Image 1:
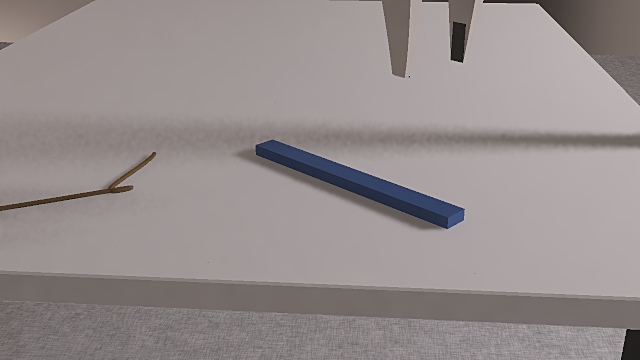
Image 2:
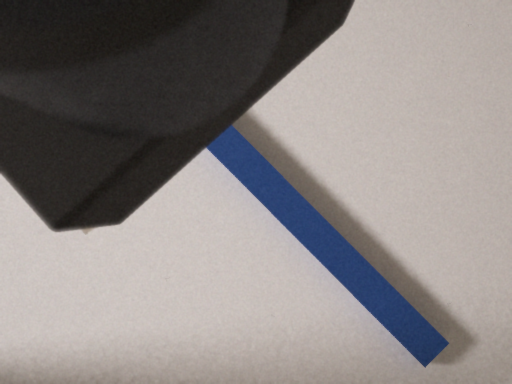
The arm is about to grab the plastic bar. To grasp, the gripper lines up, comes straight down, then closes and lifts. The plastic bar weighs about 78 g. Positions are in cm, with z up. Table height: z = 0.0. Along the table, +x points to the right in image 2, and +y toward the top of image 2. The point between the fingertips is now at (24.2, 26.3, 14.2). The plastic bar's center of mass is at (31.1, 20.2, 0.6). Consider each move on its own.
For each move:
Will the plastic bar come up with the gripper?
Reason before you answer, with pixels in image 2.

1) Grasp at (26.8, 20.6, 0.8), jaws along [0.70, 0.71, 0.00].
Open fingertips: (224, 259) and (290, 192)
Their height above the table: 0.8 cm
Way in: a finger hits the plastic bar at (285, 185).
Answer: No.

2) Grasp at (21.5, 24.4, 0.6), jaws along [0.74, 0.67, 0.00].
Open fingertips: (156, 207) and (226, 145)
Their height above the table: 0.6 cm
Way in: a finger hits the plastic bar at (220, 137).
Answer: No.
